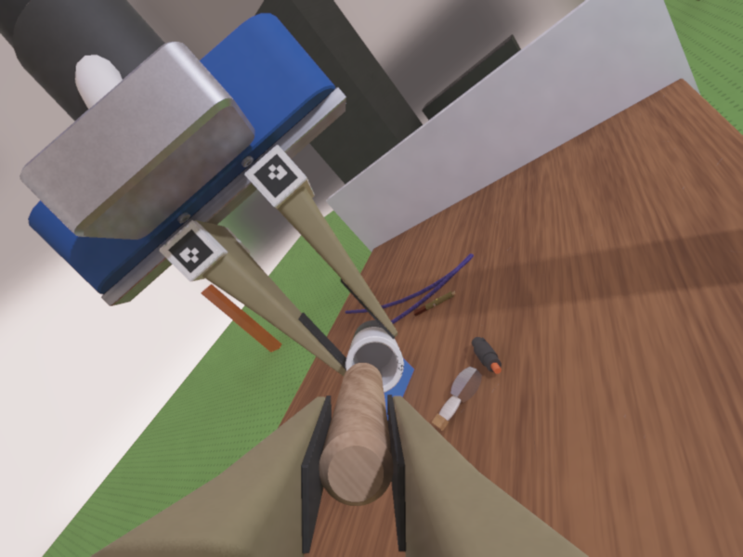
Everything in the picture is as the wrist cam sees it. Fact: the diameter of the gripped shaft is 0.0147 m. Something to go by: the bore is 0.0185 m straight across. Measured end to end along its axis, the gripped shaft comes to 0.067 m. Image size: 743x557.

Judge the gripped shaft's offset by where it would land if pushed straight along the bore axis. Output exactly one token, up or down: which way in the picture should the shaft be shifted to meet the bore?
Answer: up
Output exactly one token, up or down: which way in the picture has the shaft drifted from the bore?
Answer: down
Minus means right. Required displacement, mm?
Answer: -5 mm
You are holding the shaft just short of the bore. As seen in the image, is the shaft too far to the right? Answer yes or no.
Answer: No
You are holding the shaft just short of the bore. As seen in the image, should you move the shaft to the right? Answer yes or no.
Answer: Yes
